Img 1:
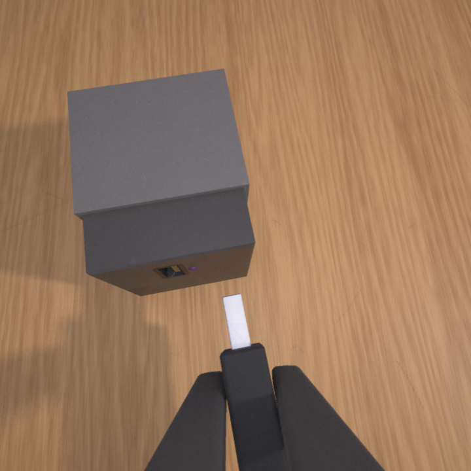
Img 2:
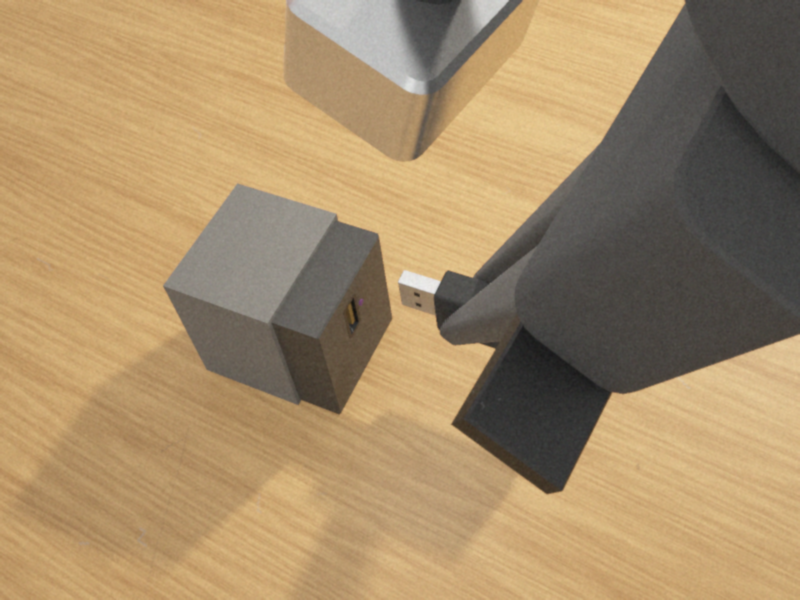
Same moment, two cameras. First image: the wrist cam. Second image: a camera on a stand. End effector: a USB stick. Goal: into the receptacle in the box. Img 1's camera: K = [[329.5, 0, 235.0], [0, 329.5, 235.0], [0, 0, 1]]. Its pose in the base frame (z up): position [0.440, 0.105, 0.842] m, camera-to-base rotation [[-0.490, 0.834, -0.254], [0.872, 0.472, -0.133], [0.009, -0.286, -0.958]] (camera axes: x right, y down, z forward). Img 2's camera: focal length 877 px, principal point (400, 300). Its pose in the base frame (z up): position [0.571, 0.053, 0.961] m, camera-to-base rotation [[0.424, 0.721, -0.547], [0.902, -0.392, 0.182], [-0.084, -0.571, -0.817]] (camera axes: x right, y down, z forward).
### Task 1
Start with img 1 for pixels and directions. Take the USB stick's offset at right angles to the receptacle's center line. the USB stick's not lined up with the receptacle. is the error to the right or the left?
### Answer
to the right

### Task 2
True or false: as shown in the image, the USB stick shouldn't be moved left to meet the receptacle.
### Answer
False

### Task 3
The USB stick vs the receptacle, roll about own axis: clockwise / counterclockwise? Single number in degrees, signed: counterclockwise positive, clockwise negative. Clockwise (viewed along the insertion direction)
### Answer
2.1

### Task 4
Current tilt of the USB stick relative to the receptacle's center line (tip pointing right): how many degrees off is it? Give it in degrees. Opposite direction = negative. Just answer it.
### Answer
-0.4

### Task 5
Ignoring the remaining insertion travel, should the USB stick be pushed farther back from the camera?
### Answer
Yes.

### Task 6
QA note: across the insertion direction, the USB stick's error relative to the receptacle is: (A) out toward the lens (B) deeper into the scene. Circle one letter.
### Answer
A
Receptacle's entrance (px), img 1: (172, 271)
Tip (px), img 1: (232, 297)
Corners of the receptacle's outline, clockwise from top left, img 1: (157, 268), (178, 265), (185, 274), (167, 277)
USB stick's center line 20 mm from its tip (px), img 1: (248, 383)
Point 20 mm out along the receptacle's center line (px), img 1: (183, 353)
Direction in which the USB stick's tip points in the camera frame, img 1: [-0.19, -0.94, 0.28]
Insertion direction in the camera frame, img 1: [-0.19, -0.94, 0.28]
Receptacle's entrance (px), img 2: (352, 316)
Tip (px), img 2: (402, 287)
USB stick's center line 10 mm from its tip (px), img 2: (435, 298)
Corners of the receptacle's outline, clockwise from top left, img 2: (353, 297), (358, 321), (351, 335), (345, 310)
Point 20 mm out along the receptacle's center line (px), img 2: (417, 338)
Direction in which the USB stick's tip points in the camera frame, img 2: [-0.91, -0.29, 0.30]
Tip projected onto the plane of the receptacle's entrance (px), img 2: (373, 278)
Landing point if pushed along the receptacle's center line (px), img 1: (225, 261)
